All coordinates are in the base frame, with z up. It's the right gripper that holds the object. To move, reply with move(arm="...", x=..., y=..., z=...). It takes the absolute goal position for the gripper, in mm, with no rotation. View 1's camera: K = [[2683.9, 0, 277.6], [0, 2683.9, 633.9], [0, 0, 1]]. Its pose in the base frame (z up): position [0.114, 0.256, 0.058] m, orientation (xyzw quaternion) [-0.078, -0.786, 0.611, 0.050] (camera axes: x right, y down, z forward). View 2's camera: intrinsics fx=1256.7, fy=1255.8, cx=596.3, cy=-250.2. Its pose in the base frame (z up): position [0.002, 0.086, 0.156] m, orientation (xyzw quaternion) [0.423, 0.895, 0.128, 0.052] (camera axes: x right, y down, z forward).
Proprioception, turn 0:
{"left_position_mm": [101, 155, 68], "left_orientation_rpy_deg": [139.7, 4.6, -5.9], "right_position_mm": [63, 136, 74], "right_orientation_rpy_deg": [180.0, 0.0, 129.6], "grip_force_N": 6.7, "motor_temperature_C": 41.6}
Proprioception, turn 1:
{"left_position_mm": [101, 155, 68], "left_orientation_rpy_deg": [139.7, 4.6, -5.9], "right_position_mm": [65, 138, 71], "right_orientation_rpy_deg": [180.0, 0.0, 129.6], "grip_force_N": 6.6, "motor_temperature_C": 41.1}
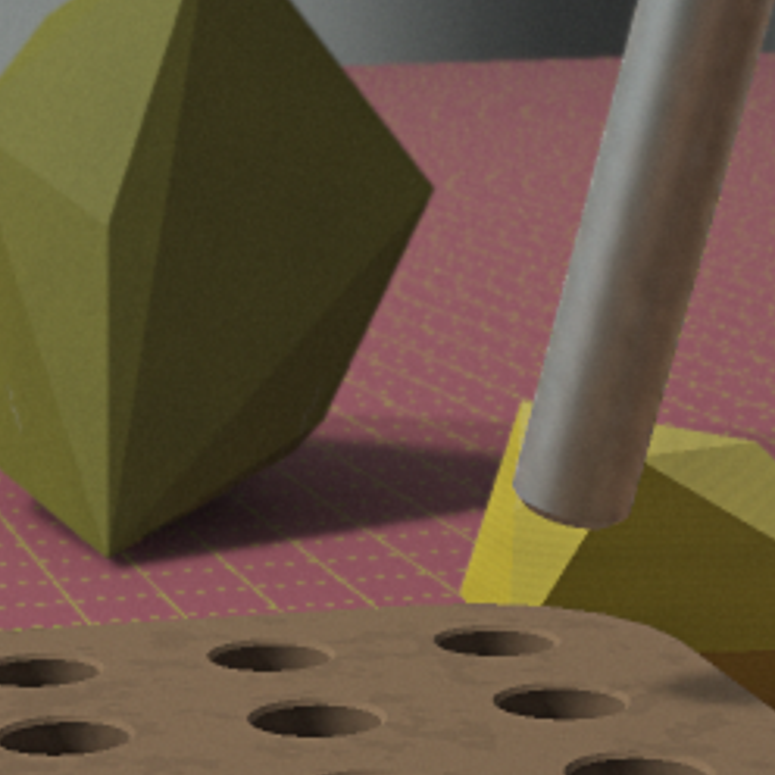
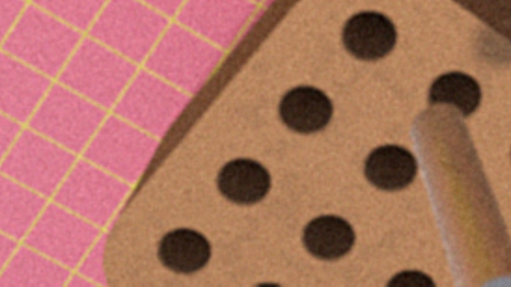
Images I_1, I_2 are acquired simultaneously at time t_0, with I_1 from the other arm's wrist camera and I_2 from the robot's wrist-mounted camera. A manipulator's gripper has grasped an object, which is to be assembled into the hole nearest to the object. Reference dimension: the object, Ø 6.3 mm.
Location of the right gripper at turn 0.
[63, 136, 74]

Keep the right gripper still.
move(arm="right", x=65, y=138, z=71)

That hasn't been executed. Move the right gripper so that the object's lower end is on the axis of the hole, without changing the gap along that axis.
move(arm="right", x=66, y=140, z=71)
